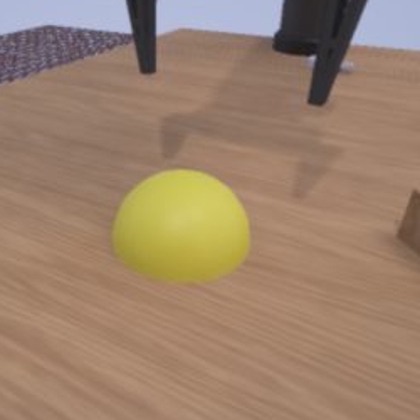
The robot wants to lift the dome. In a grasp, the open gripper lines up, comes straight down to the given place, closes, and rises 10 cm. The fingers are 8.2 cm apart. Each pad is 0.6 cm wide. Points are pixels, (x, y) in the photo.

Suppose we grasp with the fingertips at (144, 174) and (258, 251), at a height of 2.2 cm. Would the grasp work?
No
